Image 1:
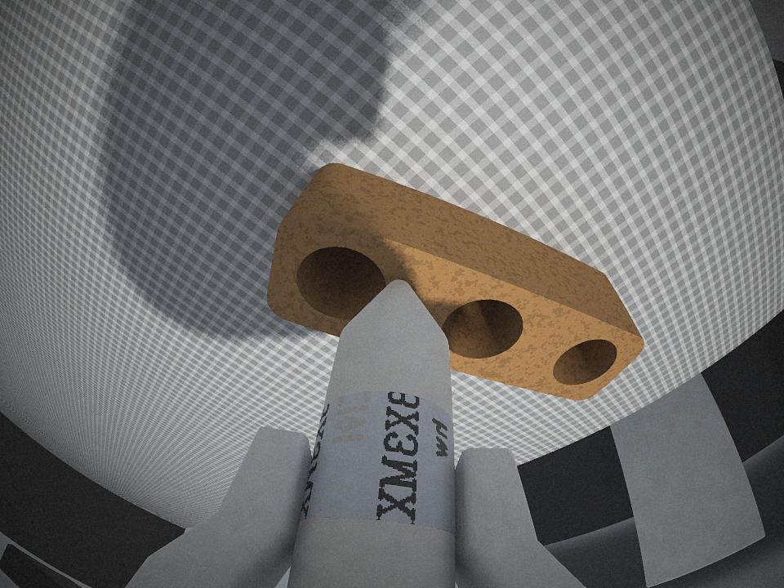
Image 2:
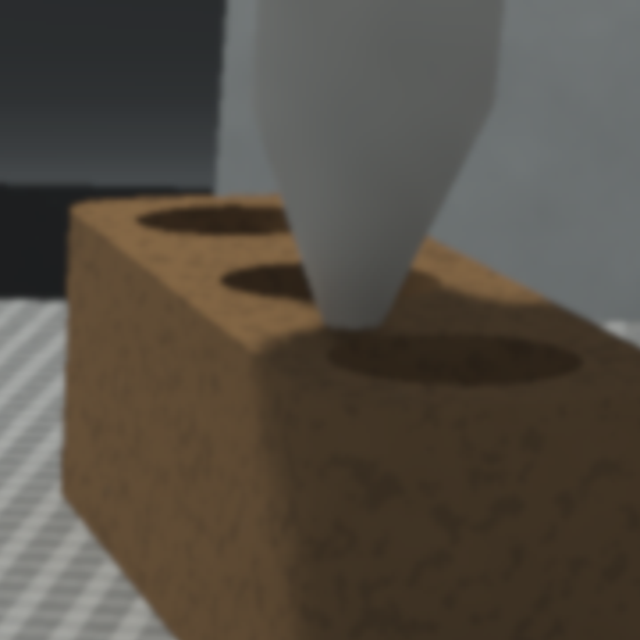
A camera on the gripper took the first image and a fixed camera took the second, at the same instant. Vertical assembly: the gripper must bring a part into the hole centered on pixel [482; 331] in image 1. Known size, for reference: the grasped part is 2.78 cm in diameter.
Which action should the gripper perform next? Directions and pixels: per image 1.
Move the part 26.1 mm right and 21.9 mm away from the camera. Then push it straight in.

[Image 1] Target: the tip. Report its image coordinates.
[399, 288]

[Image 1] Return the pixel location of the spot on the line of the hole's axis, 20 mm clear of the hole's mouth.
[489, 377]

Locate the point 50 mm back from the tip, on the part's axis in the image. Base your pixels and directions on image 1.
[385, 439]

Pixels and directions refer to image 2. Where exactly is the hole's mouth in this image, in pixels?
[329, 280]

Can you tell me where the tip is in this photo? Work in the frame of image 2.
[352, 322]

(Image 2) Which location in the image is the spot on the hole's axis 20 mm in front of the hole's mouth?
[342, 121]

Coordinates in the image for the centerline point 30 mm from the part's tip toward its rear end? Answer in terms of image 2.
[374, 59]

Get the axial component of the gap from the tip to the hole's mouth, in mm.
1.1 mm

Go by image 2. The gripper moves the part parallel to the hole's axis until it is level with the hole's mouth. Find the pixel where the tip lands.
[351, 332]

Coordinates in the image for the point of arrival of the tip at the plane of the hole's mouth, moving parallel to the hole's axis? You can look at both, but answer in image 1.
[399, 286]

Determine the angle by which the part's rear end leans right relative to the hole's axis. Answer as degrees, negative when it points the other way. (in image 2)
0
